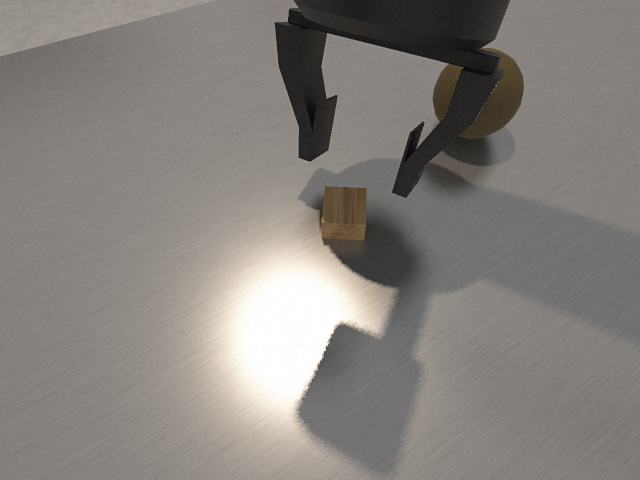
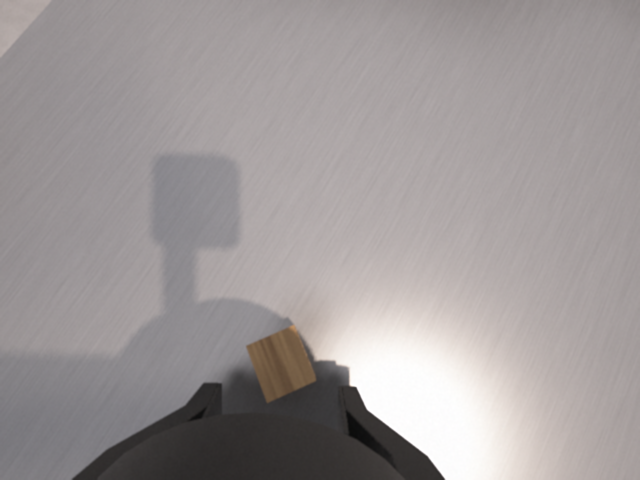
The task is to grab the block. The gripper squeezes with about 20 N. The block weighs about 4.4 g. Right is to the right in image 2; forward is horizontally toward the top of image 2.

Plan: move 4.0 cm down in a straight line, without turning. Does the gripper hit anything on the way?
Yes
